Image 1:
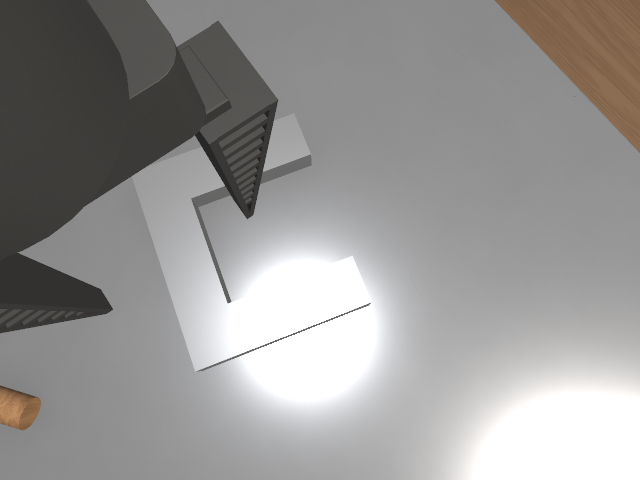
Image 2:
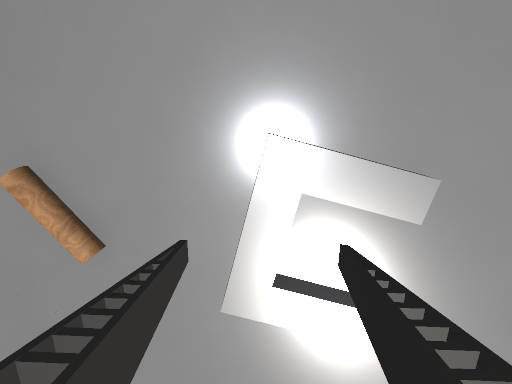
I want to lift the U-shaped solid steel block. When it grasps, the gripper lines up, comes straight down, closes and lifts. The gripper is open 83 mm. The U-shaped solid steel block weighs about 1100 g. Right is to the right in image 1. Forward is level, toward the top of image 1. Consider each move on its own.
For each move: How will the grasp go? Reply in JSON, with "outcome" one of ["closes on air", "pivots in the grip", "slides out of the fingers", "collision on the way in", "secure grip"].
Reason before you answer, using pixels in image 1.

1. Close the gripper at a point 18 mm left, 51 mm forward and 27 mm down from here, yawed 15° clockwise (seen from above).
Open fingertips: (95, 202) and (228, 156)
Their height above the table: 11 mm
Way in: a finger hits the U-shaped solid steel block at (236, 159).
Answer: {"outcome": "collision on the way in"}

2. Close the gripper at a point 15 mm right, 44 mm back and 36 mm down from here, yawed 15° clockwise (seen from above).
Open fingertips: (144, 366) and (281, 314)
Their height above the table: 2 mm
Way in: a finger hits the U-shaped solid steel block at (289, 320).
Answer: {"outcome": "collision on the way in"}
